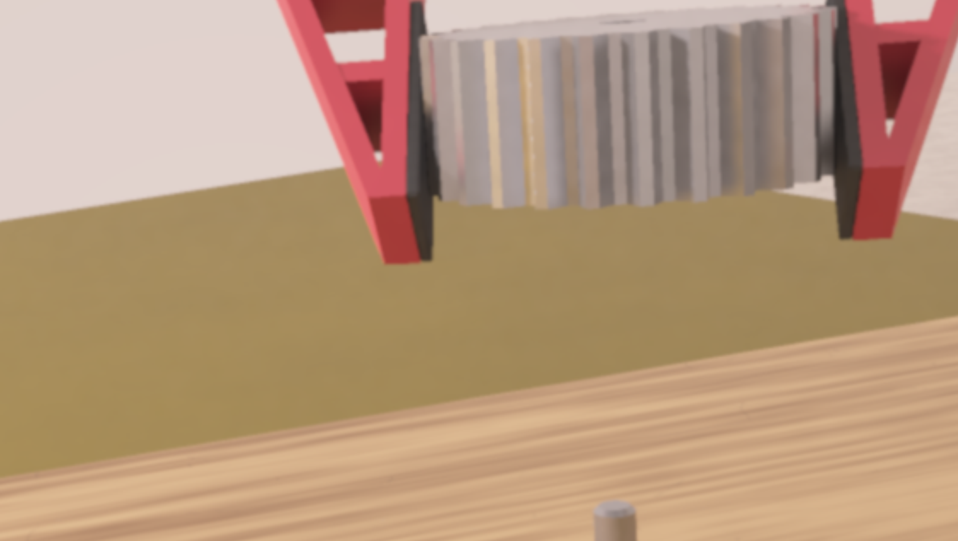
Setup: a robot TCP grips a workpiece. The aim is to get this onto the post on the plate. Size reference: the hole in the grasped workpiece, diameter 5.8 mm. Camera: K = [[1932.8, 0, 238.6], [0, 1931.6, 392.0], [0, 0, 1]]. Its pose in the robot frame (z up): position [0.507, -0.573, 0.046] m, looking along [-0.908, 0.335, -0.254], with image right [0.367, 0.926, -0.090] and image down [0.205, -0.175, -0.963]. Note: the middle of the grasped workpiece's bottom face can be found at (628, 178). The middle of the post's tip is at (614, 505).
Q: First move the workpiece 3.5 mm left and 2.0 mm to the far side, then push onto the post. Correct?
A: No. Swing the workpiece's top 2.0° to the near side, pivoting on its lower end. Then make that move, and slide it straight on.
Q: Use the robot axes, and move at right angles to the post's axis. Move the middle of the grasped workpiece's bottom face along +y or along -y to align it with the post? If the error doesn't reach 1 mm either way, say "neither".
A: -y
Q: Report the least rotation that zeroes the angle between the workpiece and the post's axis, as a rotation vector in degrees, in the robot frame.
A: [1, 2, 0]
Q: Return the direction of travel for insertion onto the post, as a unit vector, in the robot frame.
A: [0.00, 0.00, -1.00]
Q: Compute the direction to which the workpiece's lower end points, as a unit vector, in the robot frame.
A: [0.03, -0.02, -1.00]
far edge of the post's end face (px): (614, 500)
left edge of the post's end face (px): (598, 505)
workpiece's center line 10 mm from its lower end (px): (625, 97)
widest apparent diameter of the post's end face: 31 px
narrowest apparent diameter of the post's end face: 10 px
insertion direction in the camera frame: [0.09, 0.96, 0.25]
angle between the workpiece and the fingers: 40.5°
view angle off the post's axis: 71.3°
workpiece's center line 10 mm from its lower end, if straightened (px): (625, 97)
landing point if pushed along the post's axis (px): (641, 509)
